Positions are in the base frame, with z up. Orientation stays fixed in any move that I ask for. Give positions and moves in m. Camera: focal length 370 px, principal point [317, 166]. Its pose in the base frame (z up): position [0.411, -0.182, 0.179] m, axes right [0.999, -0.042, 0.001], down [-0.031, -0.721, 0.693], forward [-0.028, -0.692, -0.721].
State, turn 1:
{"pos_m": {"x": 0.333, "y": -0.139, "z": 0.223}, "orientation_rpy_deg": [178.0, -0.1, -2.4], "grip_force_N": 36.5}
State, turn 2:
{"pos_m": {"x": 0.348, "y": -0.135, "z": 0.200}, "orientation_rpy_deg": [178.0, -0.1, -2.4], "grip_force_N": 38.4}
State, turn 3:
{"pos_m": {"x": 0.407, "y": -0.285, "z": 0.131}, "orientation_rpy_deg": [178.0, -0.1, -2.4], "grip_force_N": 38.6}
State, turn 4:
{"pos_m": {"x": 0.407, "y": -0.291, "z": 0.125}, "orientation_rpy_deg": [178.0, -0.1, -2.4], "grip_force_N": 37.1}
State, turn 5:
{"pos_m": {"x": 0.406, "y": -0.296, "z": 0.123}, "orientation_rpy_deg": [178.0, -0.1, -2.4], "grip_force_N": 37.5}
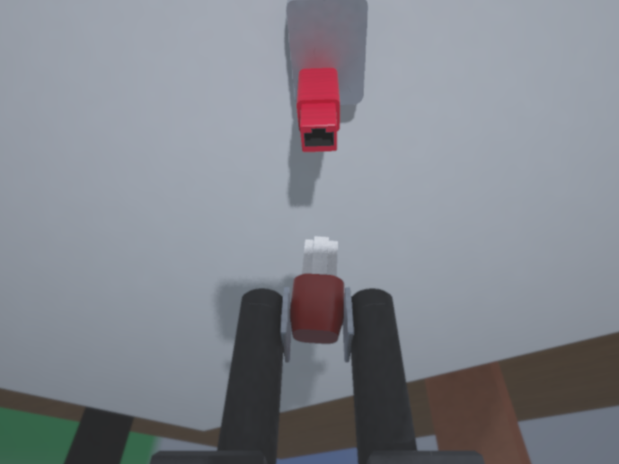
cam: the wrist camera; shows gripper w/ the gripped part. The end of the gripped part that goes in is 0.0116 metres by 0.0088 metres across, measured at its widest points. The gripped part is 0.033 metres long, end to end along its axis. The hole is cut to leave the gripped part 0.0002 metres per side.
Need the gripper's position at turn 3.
{"x": 0.407, "y": -0.285, "z": 0.131}

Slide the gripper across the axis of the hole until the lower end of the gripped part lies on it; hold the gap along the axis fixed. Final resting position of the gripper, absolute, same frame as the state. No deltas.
{"x": 0.406, "y": -0.283, "z": 0.123}

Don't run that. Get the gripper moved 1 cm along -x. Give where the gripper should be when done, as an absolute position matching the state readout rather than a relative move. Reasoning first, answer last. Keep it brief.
Now at {"x": 0.406, "y": -0.296, "z": 0.123}
Move by {"x": -0.010, "y": 0.000, "z": 0.000}
x: 0.406 - 0.010 = 0.396
y: -0.296 + 0.000 = -0.296
z: 0.123 + 0.000 = 0.123
Answer: {"x": 0.396, "y": -0.296, "z": 0.123}
